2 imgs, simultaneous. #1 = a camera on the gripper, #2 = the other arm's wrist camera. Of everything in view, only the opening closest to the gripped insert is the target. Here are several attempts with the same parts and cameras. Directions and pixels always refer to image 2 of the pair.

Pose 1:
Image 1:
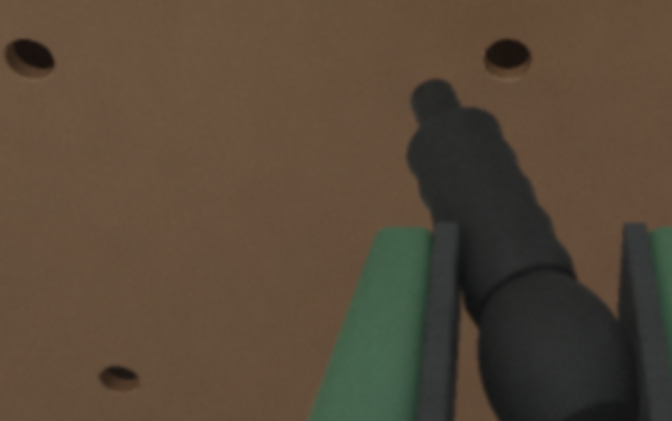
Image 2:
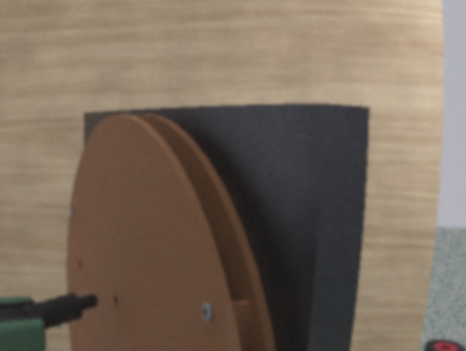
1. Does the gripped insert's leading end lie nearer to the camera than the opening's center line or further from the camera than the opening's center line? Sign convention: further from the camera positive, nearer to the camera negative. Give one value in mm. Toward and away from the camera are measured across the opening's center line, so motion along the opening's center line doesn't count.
9.4

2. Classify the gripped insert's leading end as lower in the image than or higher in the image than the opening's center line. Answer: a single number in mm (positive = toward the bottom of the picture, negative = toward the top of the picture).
-2.2
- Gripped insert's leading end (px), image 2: (94, 300)

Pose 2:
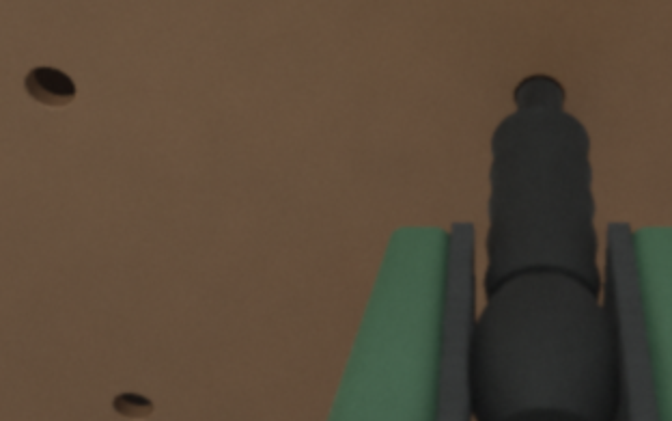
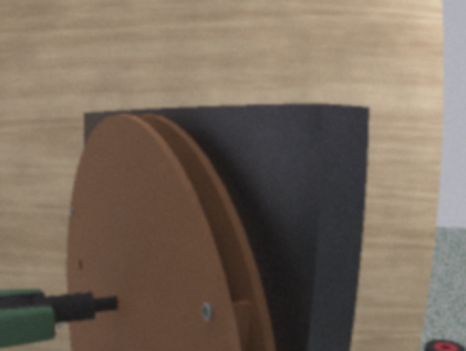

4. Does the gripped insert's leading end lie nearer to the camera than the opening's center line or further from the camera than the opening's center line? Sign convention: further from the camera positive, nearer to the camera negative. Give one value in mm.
0.0

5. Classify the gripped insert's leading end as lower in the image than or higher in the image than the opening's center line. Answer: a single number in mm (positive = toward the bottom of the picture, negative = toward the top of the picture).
0.0
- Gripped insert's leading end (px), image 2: (115, 303)

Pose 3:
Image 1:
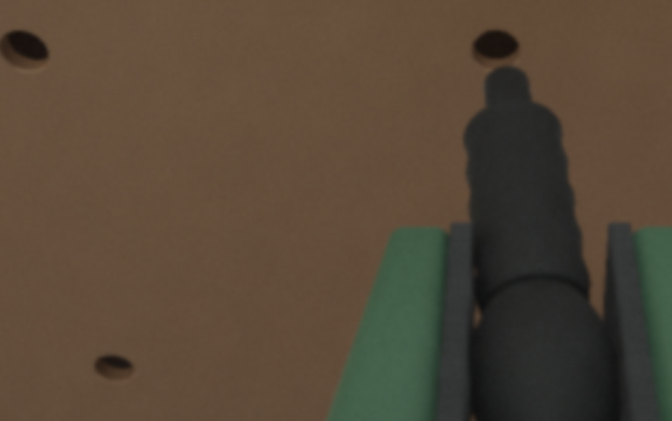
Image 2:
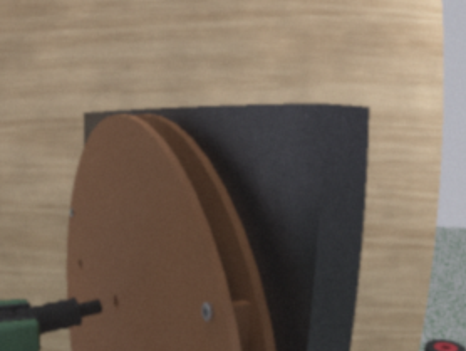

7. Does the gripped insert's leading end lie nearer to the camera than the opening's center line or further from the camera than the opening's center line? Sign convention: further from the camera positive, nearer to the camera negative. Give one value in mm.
-1.2

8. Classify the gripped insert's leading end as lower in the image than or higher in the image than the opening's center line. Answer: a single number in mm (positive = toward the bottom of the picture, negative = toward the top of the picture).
0.5
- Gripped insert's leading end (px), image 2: (99, 306)

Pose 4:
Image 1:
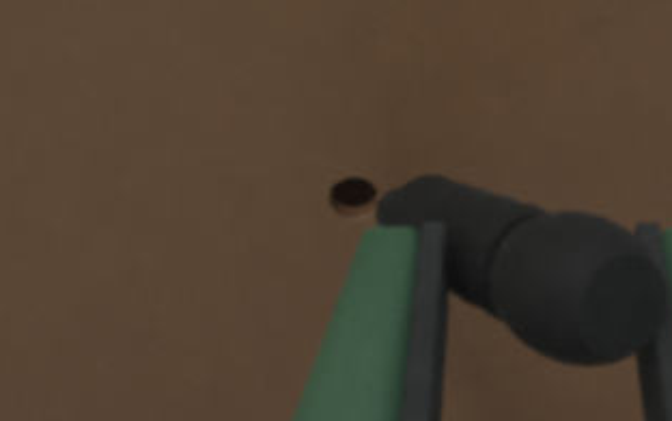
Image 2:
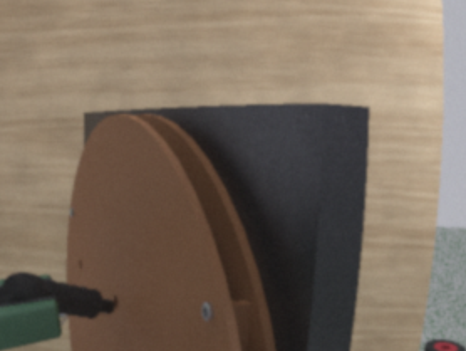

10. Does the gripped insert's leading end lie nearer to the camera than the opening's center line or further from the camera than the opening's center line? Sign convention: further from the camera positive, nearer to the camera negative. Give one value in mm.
-5.3

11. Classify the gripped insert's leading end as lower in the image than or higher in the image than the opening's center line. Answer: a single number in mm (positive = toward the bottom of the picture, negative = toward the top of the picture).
1.3
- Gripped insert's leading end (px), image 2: (110, 307)

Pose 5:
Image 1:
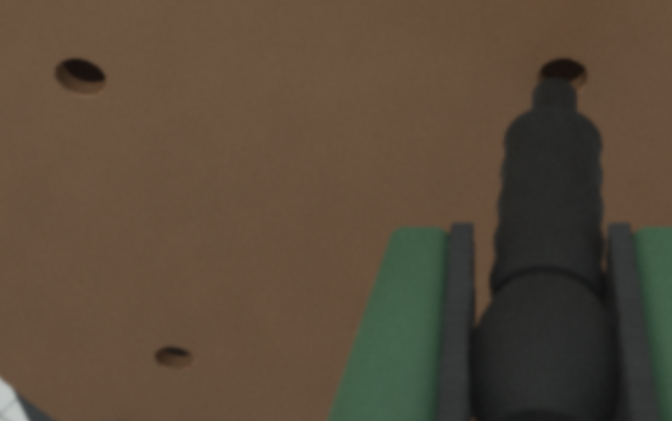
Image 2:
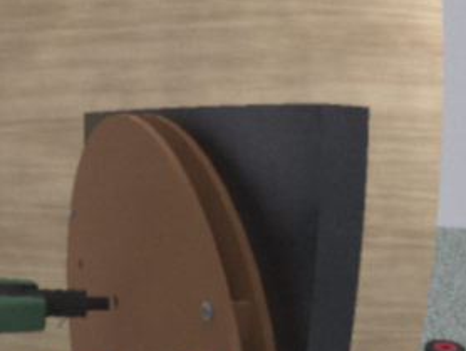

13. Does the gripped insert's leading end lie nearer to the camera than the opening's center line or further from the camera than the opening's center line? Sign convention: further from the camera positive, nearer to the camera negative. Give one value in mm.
1.2
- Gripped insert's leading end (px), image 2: (108, 303)

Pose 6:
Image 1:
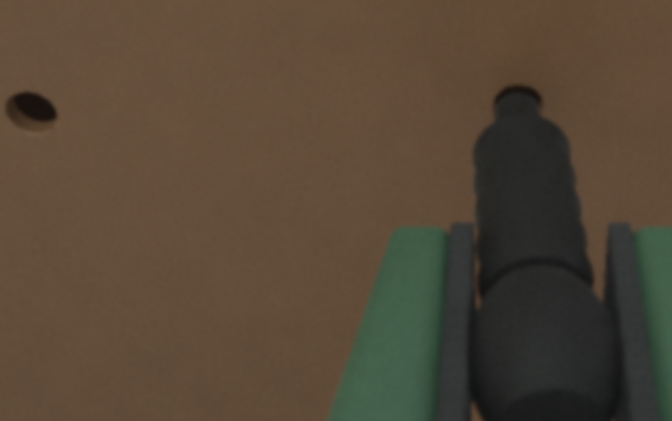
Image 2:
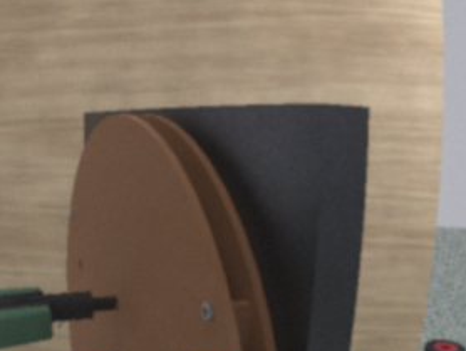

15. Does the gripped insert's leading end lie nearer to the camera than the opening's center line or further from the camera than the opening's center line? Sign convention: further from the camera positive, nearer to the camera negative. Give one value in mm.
0.2

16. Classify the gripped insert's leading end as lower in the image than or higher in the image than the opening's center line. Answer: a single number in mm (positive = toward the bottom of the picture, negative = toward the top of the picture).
-0.1
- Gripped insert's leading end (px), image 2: (113, 303)
